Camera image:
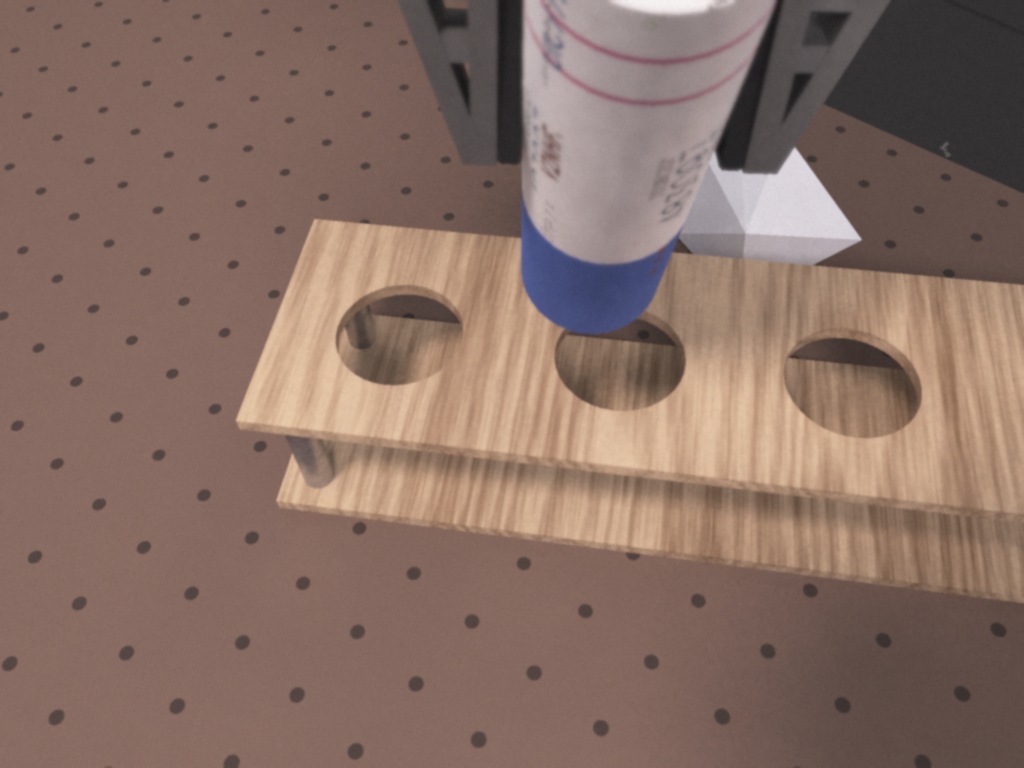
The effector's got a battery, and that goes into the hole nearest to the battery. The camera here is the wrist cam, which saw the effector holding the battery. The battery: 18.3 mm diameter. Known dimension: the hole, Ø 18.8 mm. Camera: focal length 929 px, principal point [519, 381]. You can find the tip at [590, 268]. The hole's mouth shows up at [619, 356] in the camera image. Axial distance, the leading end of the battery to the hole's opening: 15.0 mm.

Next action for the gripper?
Tilt the battery's tail end 3.8 deg to the left and 20.0 deg away from the viewer, pivoting on its tip. Shift the battery 5.0 mm to the right and 2.7 mm toward the viewer. Then push it straight in.
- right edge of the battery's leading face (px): [659, 275]
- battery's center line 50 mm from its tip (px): [638, 32]
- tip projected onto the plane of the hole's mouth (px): [586, 339]
